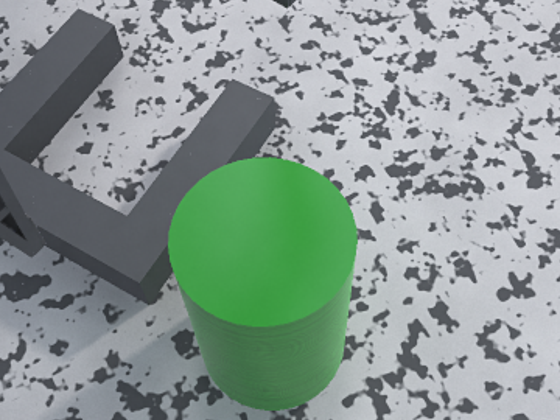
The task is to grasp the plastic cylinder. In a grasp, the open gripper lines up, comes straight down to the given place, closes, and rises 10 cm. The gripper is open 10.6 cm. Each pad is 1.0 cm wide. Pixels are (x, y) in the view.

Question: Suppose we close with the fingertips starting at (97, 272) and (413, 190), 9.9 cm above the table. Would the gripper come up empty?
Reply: Yes.
